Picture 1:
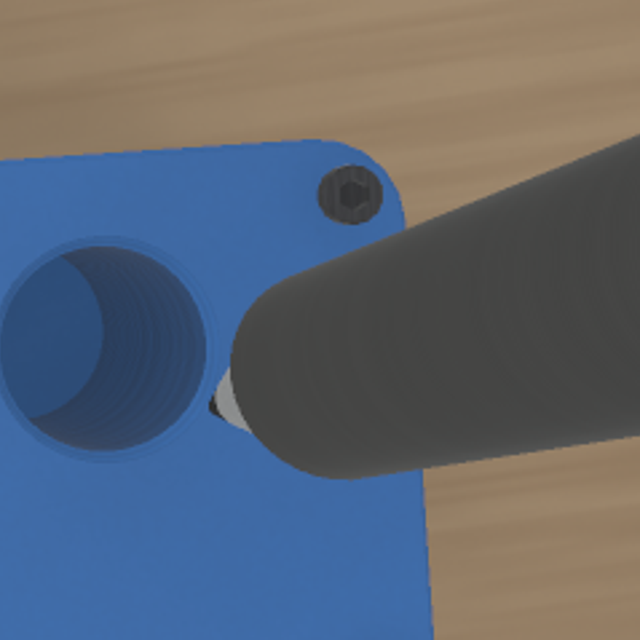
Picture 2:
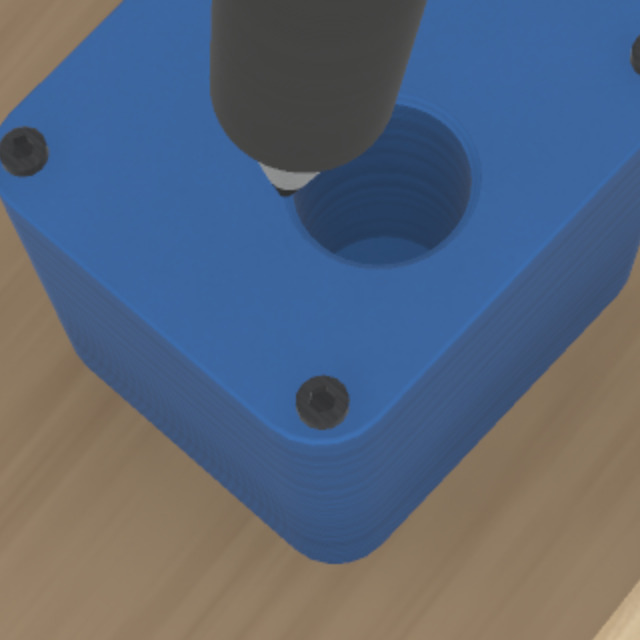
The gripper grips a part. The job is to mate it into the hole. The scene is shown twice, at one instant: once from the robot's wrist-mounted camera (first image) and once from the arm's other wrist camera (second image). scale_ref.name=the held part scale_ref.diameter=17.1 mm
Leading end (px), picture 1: (217, 406)
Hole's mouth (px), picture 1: (106, 349)
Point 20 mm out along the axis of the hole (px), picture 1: (177, 363)
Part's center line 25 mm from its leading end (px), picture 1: (327, 376)
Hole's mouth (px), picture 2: (381, 178)
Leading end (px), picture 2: (285, 189)
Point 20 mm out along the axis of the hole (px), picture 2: (380, 77)
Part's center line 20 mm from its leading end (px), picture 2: (298, 114)
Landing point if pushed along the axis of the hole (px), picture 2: (287, 204)
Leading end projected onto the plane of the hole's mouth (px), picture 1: (204, 403)
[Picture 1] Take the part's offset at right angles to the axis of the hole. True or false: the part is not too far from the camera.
False
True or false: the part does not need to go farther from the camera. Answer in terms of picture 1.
True
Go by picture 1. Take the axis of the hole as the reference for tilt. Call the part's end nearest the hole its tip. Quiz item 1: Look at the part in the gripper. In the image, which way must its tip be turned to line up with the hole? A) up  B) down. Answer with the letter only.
A
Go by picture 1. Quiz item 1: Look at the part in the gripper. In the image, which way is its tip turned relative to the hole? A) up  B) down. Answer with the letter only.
B
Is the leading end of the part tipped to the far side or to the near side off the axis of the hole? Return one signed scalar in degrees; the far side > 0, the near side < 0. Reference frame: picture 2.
8.3
